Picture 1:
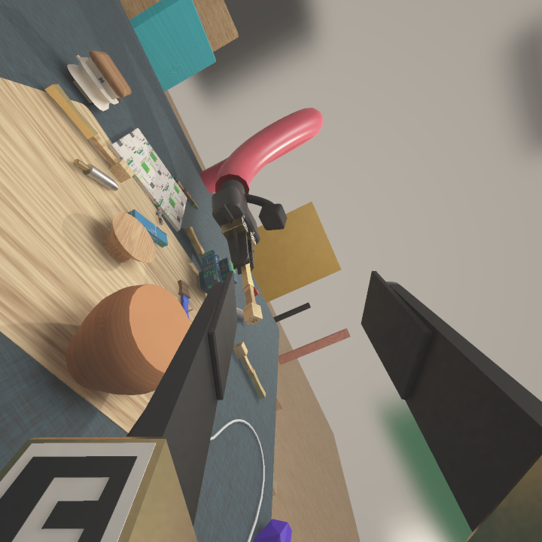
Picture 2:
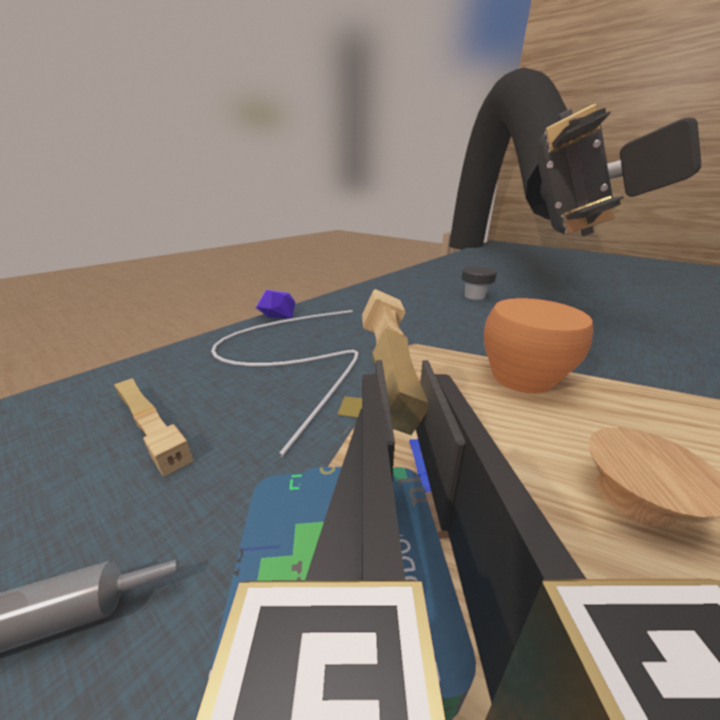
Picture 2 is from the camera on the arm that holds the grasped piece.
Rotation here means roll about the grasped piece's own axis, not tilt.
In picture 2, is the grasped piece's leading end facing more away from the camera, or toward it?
away
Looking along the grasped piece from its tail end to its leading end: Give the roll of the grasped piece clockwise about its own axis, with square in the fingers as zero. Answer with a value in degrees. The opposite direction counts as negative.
24
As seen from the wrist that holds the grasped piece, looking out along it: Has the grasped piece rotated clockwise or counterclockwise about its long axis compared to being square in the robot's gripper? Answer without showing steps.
clockwise
